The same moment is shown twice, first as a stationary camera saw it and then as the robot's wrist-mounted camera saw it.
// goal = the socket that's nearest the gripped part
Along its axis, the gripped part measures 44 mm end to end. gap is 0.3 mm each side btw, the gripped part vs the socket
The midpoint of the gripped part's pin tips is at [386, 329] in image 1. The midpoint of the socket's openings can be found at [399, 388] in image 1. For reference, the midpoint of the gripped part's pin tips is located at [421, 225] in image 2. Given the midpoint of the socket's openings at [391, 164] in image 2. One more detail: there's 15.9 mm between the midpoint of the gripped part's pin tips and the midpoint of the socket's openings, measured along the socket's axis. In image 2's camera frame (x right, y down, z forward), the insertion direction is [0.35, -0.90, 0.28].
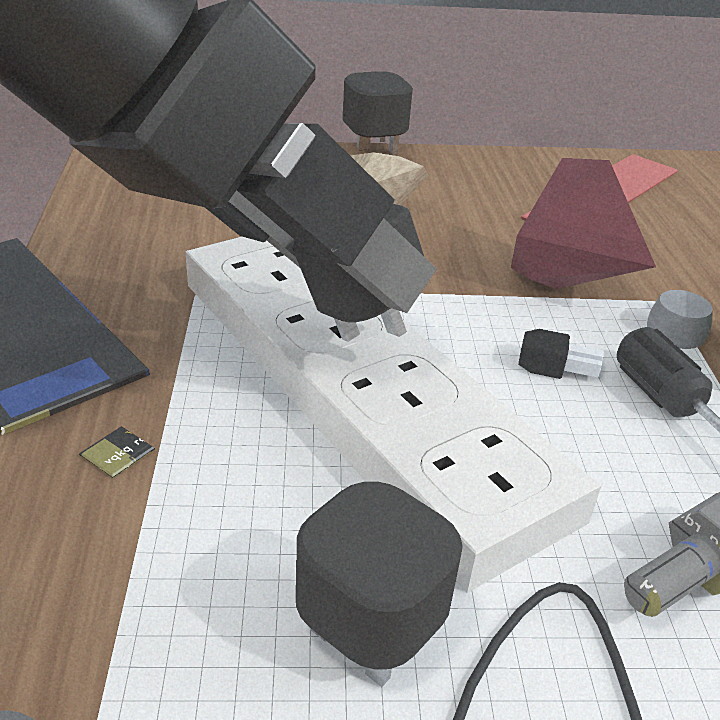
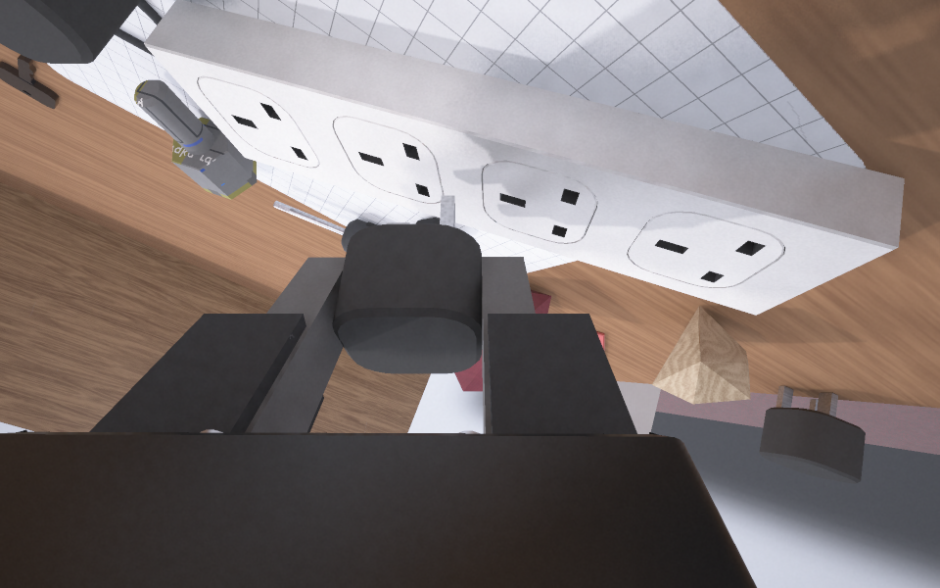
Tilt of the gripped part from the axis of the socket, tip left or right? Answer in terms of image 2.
Left
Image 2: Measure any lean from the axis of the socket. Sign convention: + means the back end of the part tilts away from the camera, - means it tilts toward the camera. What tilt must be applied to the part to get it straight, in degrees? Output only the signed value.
+21
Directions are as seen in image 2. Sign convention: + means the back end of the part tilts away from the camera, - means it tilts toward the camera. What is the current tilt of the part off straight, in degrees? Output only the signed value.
-21
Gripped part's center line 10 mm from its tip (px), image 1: [378, 306]
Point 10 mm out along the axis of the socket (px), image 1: [402, 367]
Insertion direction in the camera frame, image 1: [-0.06, 0.79, 0.60]
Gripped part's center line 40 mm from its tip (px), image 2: [412, 335]
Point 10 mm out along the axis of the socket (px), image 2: [379, 189]
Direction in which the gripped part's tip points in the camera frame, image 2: [0.01, -0.85, 0.52]
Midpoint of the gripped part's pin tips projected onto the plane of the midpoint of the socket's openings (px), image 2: [439, 185]
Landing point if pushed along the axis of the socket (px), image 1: [383, 361]
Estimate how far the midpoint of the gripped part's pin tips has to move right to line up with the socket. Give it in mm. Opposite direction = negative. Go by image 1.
7.4
